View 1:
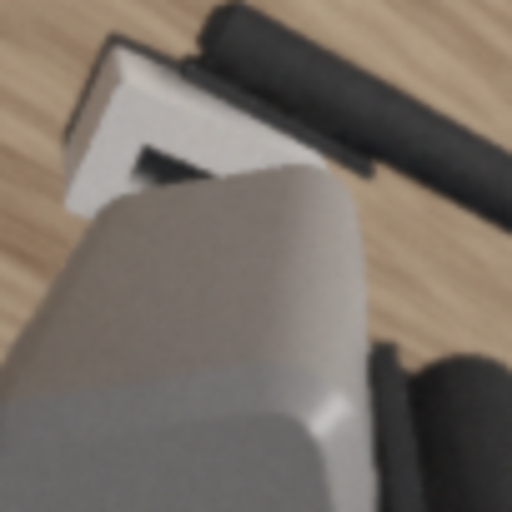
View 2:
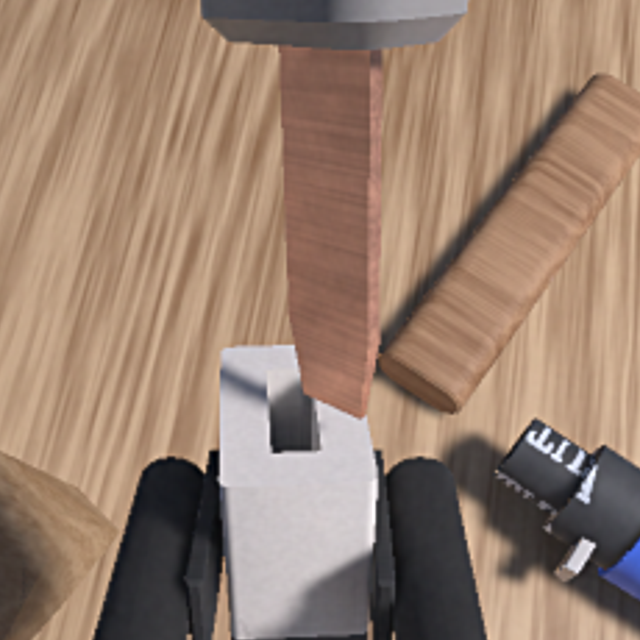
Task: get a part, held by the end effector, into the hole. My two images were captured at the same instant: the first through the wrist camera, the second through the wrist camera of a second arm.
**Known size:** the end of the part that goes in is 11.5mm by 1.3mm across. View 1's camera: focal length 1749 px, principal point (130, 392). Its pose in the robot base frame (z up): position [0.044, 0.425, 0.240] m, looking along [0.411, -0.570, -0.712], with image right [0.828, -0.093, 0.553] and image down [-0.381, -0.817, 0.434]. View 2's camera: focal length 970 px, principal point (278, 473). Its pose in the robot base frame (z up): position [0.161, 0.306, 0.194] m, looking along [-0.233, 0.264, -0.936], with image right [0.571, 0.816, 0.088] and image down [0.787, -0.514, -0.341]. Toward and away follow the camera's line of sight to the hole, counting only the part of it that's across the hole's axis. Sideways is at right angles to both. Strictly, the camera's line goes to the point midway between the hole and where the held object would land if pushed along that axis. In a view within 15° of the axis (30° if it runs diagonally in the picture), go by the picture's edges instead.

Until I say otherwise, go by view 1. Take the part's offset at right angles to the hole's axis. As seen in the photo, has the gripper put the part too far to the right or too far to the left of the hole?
It has put it too far to the right.
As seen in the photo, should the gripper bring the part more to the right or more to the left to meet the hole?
It should bring it more to the left.
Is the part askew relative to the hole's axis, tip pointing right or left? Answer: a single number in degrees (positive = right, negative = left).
8
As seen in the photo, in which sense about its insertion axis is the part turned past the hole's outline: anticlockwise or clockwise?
anticlockwise
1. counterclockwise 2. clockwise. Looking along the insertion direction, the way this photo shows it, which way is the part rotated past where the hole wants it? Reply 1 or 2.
1
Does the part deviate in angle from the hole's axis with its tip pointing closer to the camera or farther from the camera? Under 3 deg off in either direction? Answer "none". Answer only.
farther
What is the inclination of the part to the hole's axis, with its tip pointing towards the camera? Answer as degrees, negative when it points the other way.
-6
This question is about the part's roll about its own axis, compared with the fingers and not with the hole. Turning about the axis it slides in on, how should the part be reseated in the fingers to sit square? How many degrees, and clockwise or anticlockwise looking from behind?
11 degrees clockwise
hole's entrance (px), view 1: (199, 191)
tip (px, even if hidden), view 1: (246, 176)
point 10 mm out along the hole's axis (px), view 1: (207, 217)
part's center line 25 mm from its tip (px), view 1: (231, 230)
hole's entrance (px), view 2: (292, 408)
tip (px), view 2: (333, 405)
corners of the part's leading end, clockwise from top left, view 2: (303, 393), (308, 391), (364, 417), (359, 419)
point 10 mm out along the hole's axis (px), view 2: (291, 321)
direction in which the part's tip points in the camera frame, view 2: [0.04, 0.88, 0.48]
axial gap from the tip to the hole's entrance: 2 mm
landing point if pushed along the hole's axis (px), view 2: (333, 425)
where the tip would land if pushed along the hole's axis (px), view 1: (243, 170)
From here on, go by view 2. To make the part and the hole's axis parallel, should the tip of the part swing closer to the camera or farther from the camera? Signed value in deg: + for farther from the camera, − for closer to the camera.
10
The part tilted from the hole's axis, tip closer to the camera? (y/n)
yes
